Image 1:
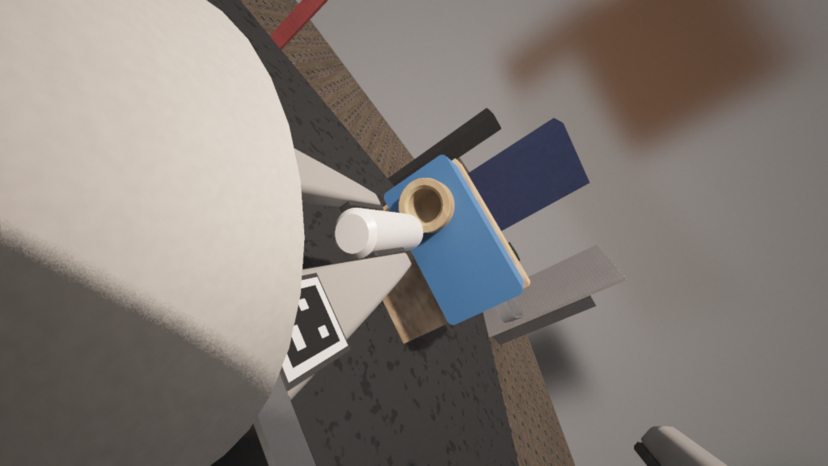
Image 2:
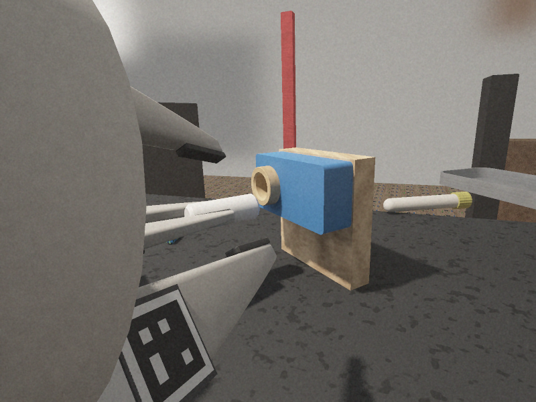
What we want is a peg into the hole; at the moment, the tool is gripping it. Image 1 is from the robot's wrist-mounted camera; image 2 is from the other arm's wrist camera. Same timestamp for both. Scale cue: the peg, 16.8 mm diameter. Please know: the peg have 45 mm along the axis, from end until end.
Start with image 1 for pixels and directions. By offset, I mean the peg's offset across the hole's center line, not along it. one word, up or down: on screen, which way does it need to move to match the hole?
up
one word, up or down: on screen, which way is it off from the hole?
down
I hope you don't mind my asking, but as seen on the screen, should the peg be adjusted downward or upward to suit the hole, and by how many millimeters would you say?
Upward, 13.4 mm
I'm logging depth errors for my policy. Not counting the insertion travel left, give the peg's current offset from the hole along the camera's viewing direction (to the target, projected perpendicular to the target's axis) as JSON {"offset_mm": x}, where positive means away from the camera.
{"offset_mm": 2.9}
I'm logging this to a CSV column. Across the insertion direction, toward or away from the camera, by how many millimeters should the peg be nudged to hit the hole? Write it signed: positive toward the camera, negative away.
2.9
